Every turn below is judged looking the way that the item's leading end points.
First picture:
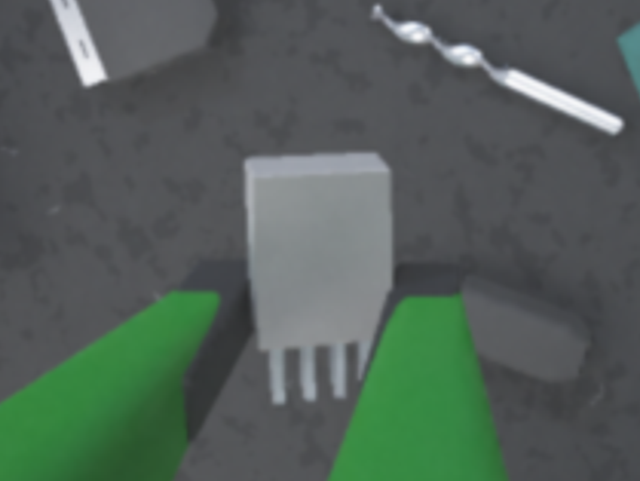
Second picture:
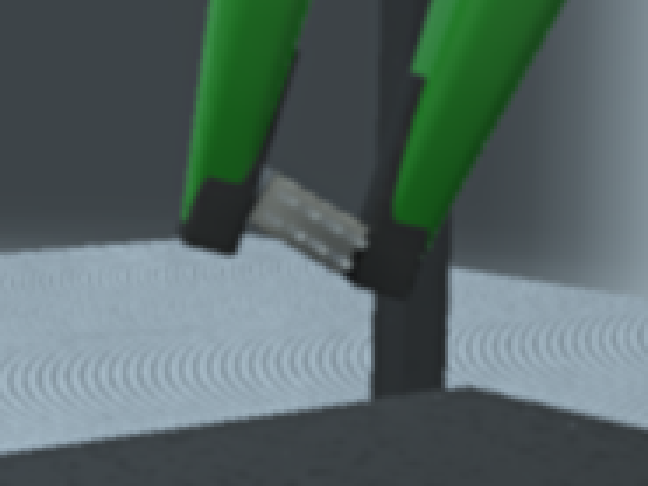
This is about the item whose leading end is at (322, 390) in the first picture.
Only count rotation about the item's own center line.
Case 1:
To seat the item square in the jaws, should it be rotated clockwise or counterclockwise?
clockwise
